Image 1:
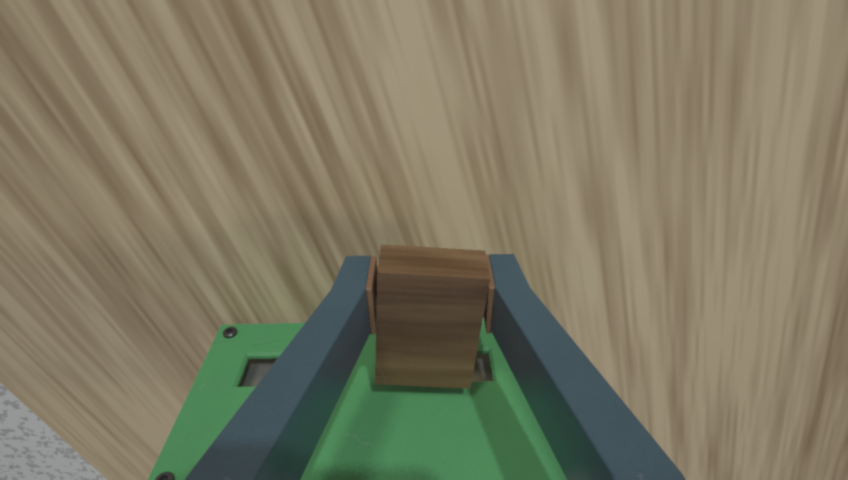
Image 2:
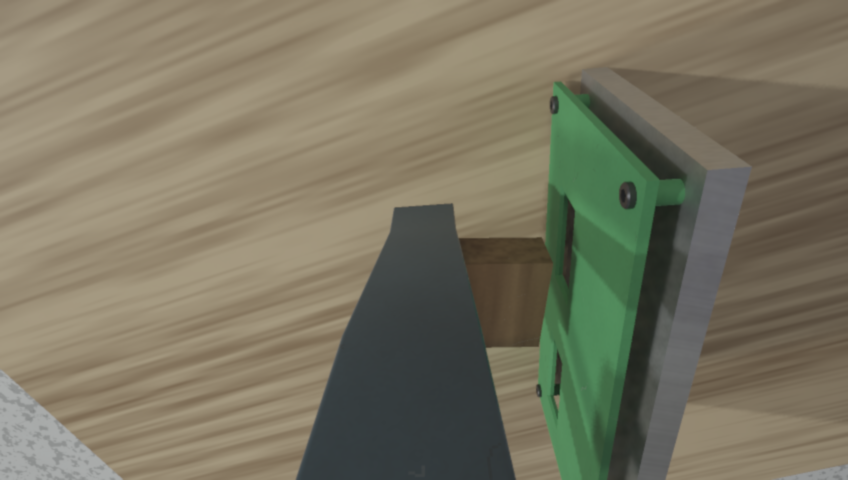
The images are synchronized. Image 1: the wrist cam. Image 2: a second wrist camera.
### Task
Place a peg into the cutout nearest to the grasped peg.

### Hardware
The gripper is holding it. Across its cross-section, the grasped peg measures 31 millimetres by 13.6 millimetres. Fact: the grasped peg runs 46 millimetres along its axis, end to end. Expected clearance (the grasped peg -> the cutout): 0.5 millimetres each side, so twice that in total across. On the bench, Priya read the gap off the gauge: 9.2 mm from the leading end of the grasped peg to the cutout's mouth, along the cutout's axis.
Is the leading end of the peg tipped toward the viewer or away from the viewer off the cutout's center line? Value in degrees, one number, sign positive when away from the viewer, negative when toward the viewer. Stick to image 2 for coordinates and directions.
4

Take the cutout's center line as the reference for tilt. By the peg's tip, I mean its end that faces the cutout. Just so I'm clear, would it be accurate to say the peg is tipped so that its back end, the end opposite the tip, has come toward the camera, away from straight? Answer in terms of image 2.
Yes

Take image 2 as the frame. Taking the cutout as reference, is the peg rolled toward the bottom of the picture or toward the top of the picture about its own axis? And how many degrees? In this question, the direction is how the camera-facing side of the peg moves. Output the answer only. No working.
Down, 1°

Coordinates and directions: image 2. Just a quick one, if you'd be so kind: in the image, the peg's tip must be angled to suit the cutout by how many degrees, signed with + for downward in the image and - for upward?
-3°

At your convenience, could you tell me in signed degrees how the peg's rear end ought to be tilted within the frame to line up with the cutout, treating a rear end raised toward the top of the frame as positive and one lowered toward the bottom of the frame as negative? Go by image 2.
-3°

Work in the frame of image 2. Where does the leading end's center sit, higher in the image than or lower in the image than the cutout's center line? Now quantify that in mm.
Lower, 13.6 mm

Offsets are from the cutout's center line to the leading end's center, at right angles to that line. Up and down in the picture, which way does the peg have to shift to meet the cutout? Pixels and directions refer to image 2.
Up

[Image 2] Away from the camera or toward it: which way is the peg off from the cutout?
toward

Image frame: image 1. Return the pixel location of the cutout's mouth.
[447, 364]

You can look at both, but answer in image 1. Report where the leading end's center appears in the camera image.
[422, 370]

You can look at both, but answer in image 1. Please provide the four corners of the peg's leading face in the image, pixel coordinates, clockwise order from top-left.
[378, 352], [467, 357], [470, 388], [374, 384]

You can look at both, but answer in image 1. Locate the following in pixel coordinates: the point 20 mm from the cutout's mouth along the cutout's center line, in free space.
[447, 323]

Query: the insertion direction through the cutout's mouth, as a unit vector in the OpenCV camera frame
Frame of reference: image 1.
[0.02, 0.84, 0.54]

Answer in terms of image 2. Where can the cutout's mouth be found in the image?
[564, 246]

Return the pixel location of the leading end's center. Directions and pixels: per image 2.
[540, 292]

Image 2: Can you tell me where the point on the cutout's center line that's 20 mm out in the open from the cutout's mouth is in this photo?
[499, 251]

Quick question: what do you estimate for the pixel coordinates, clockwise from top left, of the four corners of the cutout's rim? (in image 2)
[561, 189], [574, 211], [566, 301], [555, 275]

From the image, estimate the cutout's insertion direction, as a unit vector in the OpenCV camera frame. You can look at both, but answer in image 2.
[1.00, -0.07, -0.03]

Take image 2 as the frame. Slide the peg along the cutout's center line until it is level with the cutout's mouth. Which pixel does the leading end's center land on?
[571, 290]

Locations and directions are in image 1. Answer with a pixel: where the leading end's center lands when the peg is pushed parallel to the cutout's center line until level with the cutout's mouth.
[423, 388]
